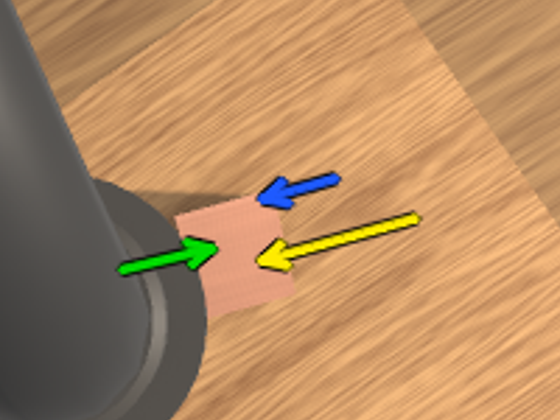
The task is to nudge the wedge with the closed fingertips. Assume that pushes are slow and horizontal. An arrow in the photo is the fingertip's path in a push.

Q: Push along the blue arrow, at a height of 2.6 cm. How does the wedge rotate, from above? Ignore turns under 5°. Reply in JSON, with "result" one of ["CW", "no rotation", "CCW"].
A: {"result": "CCW"}
